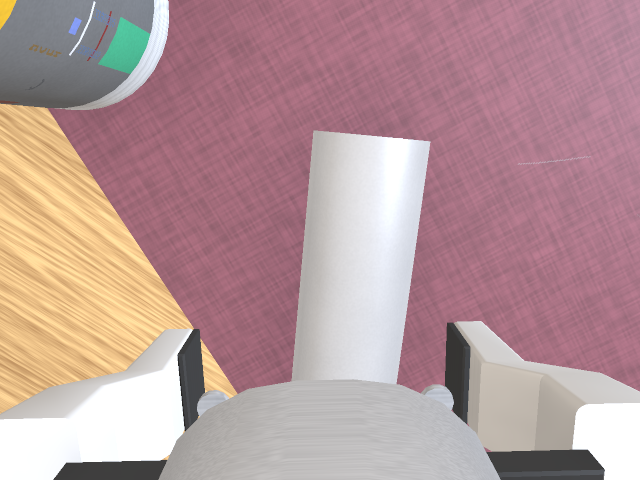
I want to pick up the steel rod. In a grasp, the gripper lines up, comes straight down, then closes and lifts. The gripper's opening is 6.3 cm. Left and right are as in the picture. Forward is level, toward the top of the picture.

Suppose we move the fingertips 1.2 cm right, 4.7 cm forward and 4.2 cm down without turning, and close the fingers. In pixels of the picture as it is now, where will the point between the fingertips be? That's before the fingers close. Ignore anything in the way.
[358, 166]

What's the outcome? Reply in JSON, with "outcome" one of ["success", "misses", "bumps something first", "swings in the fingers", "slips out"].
{"outcome": "swings in the fingers"}

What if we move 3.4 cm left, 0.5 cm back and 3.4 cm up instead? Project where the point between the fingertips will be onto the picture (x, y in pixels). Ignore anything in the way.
[152, 464]

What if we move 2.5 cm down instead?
[323, 324]

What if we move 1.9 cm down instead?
[323, 332]

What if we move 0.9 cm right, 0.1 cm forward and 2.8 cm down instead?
[351, 318]
